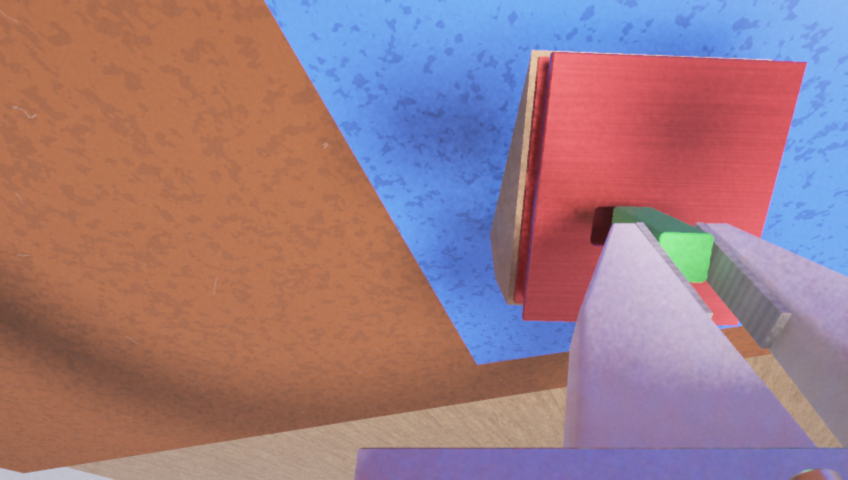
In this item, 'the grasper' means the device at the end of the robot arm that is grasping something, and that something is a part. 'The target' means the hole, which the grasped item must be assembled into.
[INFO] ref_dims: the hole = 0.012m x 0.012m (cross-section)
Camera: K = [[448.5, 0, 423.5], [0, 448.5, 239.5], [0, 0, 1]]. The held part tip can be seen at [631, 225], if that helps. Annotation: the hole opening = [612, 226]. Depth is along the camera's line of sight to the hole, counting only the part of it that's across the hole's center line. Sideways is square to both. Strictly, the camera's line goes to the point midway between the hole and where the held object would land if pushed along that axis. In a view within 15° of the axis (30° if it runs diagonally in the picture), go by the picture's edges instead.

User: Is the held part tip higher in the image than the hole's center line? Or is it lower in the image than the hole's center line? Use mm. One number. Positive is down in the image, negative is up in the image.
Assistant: -2.9
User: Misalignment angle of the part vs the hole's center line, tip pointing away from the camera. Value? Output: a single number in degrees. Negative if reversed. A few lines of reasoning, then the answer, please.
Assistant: If it were straight, the part would be seen about 30° from end-on
It's seen about 22° from end-on
Its back end leans 30 - 22 = 8° closer to the camera, so its tip points farther from the camera
Final answer: 8
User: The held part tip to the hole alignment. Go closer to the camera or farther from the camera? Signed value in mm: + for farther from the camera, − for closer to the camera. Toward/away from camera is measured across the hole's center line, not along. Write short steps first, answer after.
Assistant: Tip at [631, 225], hole at [612, 226]
Gap along the axis ≈ 6.4 mm
Pushed straight in, it lands at [621, 219]
Its miss has a component of 3.2 px farther from the camera
Scale that way ≈ 3.12 px/mm
Offset = 3.2 / 3.12 = 1.0 mm
Final answer: -1.0
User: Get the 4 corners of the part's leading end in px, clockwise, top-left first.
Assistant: [613, 206], [653, 207], [648, 244], [609, 243]
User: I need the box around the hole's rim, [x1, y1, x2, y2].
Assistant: [590, 206, 636, 246]
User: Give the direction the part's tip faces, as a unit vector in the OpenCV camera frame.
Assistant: [0.10, -0.24, 0.96]
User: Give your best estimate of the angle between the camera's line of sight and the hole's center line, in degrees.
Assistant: 28
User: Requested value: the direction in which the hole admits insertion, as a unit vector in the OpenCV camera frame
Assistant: [-0.02, -0.29, 0.96]
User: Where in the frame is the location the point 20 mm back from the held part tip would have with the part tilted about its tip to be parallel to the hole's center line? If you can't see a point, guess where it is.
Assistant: [669, 247]
